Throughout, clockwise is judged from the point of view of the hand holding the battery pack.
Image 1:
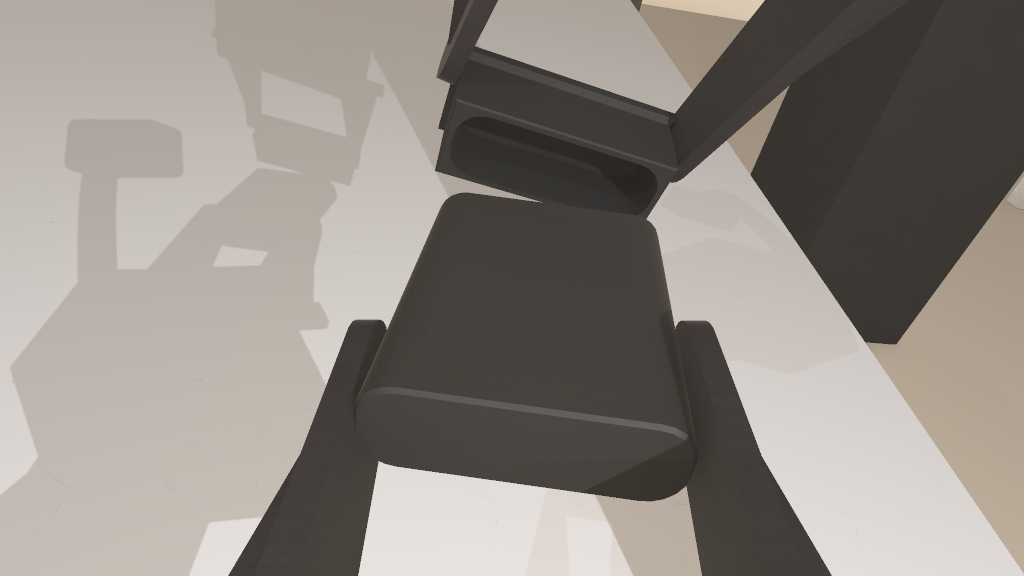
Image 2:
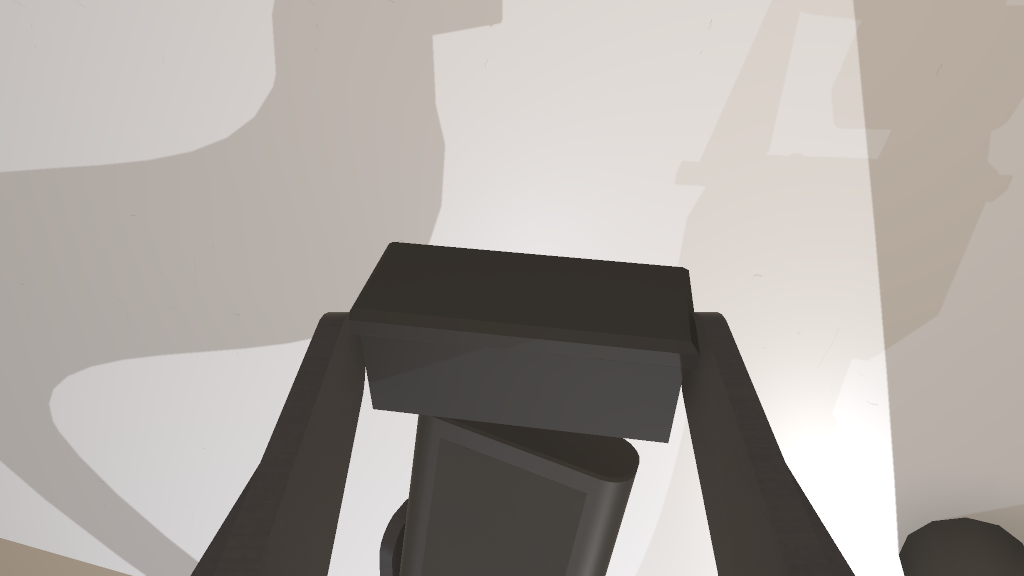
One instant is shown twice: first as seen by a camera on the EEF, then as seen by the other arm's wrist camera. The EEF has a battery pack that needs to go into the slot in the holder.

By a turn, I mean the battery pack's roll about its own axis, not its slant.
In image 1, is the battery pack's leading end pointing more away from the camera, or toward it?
away
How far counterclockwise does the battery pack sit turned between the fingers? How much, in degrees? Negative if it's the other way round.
-6
